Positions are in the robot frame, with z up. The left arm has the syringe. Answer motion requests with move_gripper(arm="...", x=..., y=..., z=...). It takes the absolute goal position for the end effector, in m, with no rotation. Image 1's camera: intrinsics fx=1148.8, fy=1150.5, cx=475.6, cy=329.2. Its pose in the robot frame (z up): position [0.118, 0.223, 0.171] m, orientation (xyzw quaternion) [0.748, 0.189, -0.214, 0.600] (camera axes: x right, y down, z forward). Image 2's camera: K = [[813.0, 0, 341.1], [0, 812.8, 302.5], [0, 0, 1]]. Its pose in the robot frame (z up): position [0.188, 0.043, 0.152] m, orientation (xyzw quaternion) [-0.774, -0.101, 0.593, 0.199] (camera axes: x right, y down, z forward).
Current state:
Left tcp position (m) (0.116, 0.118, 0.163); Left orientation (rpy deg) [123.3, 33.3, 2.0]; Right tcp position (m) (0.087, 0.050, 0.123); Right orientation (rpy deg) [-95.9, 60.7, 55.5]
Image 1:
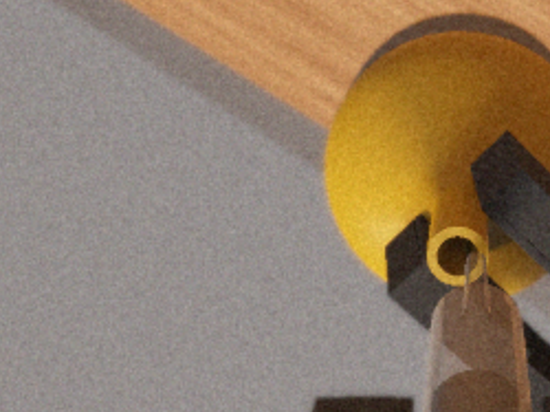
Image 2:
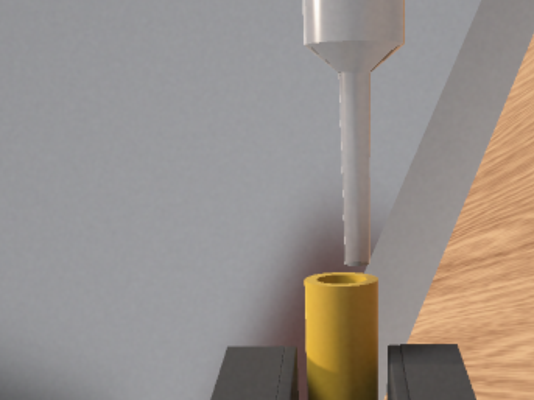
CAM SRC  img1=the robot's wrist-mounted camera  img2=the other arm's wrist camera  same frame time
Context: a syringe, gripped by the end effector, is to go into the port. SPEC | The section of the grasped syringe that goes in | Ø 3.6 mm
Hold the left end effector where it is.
move_gripper(arm="left", x=0.116, y=0.118, z=0.163)
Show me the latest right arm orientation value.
[-95.9, 60.7, 55.5]
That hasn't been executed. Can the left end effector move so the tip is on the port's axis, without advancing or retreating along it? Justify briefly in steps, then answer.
Now at (0.116, 0.118, 0.163)
Move by (-0.002, 0.000, 0.001)
x: 0.116 - 0.002 = 0.114
y: 0.118 + 0.000 = 0.118
z: 0.163 + 0.001 = 0.164
=> move_gripper(arm="left", x=0.114, y=0.118, z=0.164)
